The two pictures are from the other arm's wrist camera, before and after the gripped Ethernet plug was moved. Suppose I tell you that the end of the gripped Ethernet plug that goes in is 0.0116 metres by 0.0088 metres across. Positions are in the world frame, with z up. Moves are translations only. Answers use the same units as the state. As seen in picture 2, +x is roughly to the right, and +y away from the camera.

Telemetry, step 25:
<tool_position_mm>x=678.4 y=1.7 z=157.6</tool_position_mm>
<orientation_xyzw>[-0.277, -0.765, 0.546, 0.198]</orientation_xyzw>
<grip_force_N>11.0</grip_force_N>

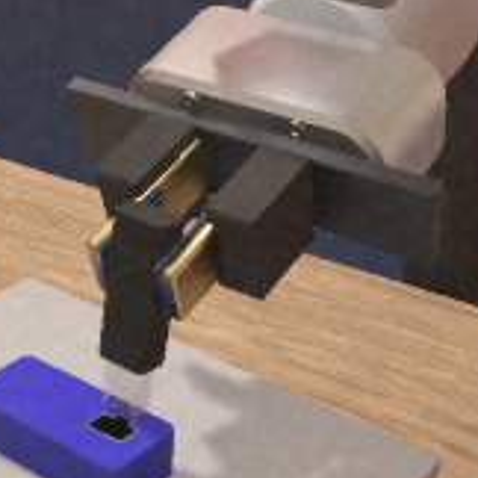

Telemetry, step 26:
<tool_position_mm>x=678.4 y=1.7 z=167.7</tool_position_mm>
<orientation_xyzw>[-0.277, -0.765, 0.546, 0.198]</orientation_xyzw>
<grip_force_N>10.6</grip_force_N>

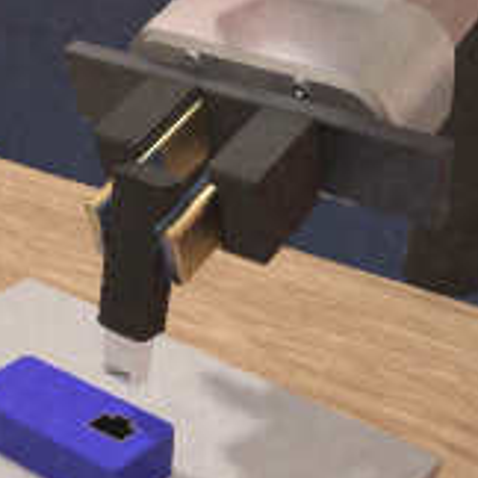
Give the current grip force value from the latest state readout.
10.6 N
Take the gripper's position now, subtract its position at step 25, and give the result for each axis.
x=0.0 y=0.0 z=10.1
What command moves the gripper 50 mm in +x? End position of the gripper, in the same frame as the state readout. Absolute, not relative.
x=728.4 y=1.7 z=167.7
